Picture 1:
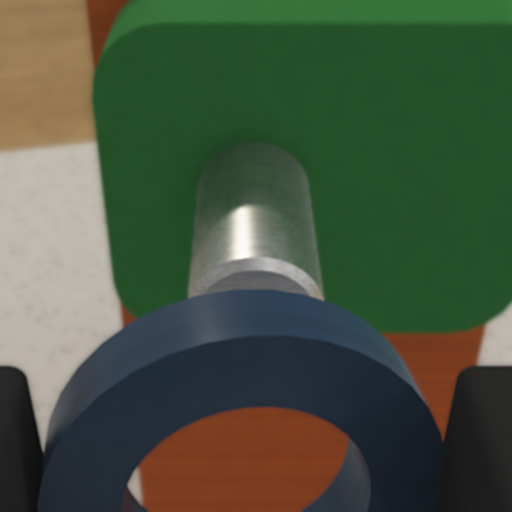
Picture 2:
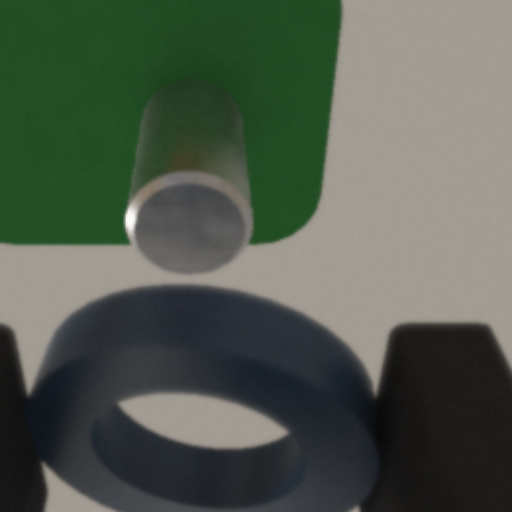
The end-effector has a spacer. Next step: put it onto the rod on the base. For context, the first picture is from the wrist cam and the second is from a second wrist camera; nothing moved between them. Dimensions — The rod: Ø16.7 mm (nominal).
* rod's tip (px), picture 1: [255, 318]
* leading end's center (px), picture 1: [236, 450]
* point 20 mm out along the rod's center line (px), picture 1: [258, 450]
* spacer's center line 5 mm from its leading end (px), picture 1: [244, 489]
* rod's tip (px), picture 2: [189, 230]
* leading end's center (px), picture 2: [206, 394]
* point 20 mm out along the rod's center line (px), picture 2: [186, 341]
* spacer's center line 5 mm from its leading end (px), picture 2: [199, 437]
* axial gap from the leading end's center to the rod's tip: 23.5 mm
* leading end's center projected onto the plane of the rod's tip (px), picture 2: [205, 256]
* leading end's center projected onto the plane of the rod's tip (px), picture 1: [238, 291]
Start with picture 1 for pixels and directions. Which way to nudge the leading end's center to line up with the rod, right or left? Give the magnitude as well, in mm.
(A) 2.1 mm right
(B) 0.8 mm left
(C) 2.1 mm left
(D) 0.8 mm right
A
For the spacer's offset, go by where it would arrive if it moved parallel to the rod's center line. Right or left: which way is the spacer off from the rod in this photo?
It's off to the left.
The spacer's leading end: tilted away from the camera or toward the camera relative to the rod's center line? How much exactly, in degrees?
away, 7.2°
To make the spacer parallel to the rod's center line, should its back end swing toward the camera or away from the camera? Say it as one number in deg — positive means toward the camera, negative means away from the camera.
-7.2
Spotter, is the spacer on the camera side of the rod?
Yes
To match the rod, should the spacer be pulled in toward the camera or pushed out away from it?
Pushed out
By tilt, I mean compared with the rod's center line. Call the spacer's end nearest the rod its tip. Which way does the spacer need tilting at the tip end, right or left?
Right
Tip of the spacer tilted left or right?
Left
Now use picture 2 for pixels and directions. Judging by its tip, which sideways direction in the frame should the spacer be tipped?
Left
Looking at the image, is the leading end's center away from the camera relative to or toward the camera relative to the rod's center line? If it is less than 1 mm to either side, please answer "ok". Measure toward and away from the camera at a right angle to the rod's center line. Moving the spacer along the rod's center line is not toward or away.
away
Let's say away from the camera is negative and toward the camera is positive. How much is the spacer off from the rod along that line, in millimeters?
-4.2 mm
